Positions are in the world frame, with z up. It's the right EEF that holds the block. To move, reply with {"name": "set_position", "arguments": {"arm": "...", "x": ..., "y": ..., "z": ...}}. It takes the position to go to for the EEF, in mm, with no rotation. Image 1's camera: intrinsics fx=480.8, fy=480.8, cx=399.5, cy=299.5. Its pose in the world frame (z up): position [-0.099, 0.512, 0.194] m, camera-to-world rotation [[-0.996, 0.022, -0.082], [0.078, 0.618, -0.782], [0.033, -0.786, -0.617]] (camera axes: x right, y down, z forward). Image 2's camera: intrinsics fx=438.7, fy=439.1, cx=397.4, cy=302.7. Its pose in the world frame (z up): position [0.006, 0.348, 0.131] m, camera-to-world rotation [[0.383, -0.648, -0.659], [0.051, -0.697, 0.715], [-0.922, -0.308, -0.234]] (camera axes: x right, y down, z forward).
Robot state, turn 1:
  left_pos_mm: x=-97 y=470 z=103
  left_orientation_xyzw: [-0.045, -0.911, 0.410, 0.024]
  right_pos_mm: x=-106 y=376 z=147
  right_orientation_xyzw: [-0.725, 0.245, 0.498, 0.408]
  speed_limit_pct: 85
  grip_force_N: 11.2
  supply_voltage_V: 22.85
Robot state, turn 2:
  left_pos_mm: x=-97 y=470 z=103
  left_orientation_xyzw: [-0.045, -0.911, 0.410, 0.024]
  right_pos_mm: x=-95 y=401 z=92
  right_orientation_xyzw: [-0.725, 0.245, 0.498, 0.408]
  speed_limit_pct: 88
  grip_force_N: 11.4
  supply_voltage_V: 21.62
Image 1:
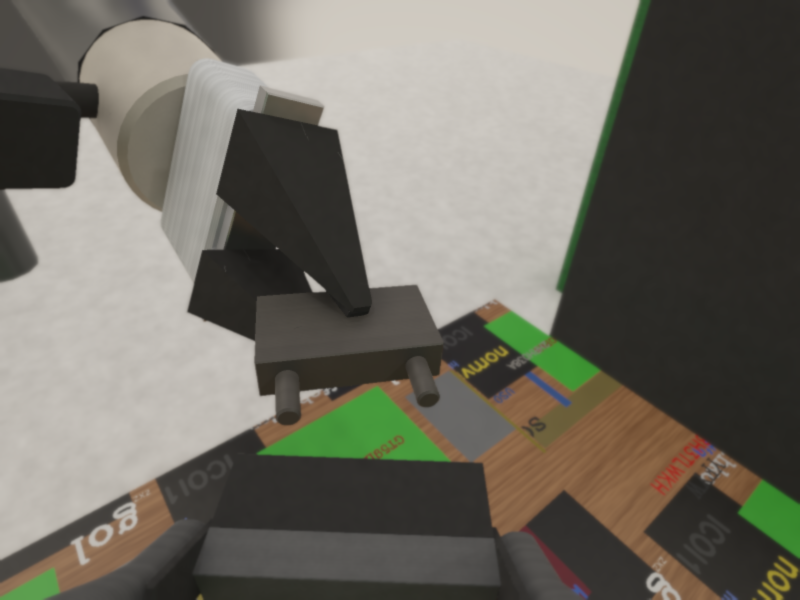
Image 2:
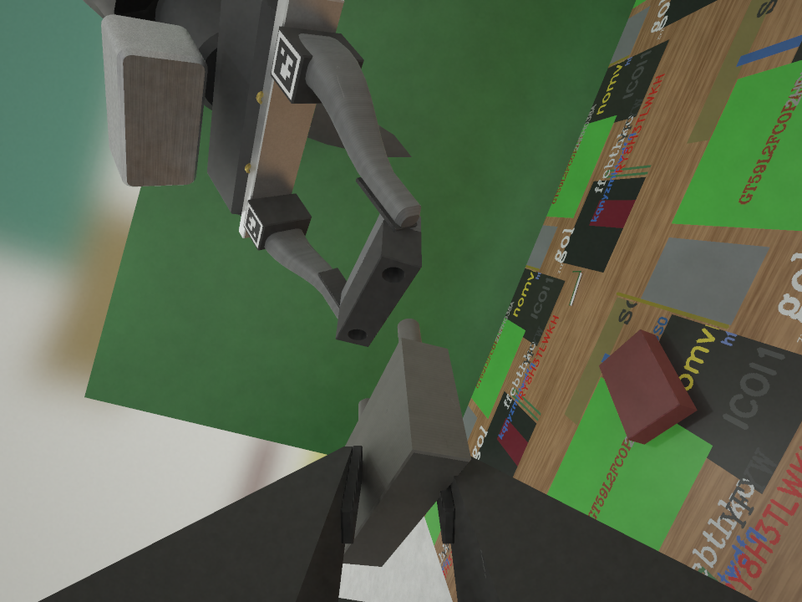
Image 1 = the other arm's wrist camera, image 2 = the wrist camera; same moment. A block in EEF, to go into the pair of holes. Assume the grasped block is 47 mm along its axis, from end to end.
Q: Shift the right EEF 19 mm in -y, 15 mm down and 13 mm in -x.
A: {"name": "set_position", "arguments": {"arm": "right", "x": -108, "y": 382, "z": 77}}
